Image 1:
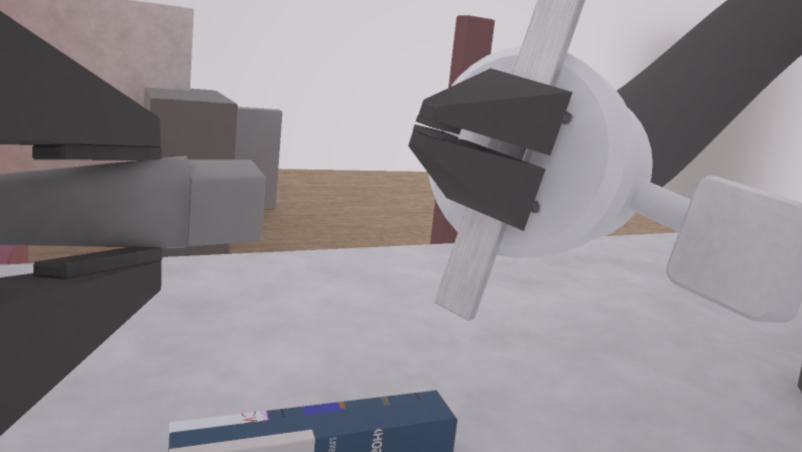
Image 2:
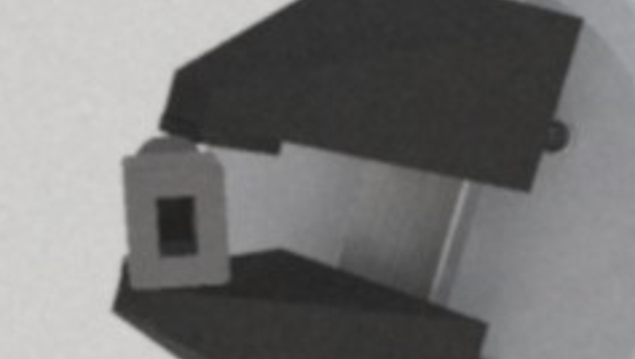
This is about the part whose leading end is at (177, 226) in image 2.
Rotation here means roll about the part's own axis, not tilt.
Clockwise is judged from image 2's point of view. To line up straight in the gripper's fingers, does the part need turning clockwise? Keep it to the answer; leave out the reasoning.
Yes

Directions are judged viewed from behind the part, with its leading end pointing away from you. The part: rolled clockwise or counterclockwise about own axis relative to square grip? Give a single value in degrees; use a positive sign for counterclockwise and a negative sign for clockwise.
-18

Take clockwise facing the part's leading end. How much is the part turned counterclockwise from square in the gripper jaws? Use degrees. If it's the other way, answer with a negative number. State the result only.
18

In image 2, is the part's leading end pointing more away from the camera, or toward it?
Toward
